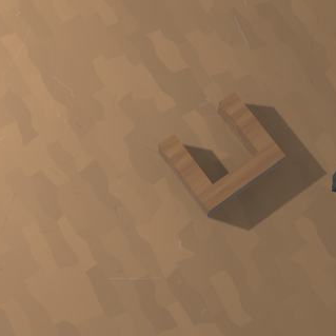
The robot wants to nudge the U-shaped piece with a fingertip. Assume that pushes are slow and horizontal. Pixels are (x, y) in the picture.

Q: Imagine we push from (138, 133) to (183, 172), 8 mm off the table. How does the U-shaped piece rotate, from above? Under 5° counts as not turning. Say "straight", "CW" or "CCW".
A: CCW
